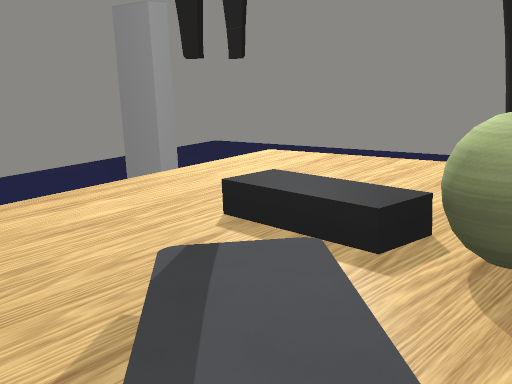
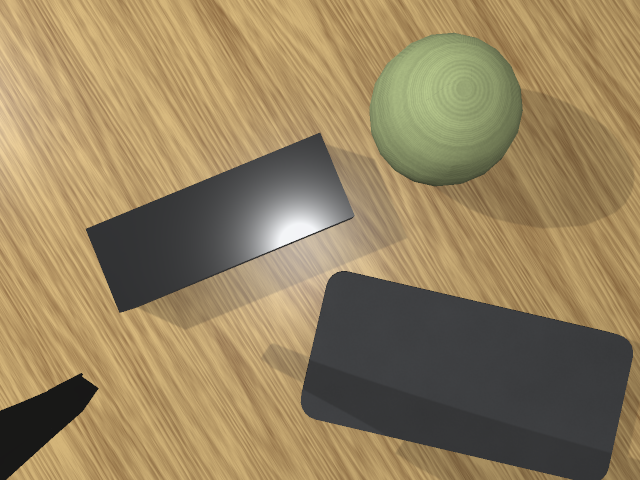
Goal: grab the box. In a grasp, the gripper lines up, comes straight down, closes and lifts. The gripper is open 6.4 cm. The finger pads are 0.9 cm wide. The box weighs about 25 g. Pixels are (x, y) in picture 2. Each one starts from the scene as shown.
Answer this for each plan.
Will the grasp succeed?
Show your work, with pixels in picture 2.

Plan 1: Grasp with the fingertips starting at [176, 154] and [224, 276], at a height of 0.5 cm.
Way in: clear.
The fingers overlap it by 1.6 cm from their tips.
Width at the pads: 4.1 cm
Once gripped, the pads press on it head-on.
Weight: about 25 g
Center of mass: [224, 223], 1.0 cm horizontally from the middle of where it's gripped
The pads can hold that.
Answer: Yes.

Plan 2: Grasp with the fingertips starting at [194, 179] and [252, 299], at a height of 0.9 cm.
Way in: clear.
The fingers overlap it by 1.2 cm from their tips.
Width at the pads: 4.0 cm
Once gripped, the pads press on it head-on.
Weight: about 25 g
Center of mass: [224, 223], 0.4 cm horizontally from the middle of where it's gripped
The pads can hold that.
Answer: Yes.

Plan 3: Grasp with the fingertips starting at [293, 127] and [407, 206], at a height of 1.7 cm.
Way in: clear.
The fingers overlap it by 0.5 cm from their tips.
They only catch its edge, so the first finger pushes it aside.
Answer: No.
